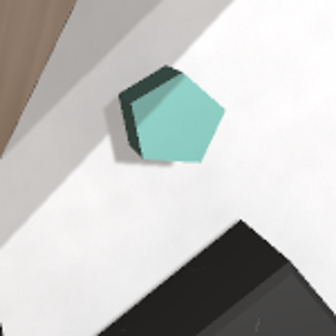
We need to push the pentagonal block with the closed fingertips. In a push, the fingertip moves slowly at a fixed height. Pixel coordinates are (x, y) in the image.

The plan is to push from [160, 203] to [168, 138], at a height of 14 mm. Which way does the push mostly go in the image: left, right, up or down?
up

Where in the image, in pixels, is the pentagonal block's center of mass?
[168, 116]

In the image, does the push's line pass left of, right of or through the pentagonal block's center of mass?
Through it

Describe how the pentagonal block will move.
It slides along with almost no turn.
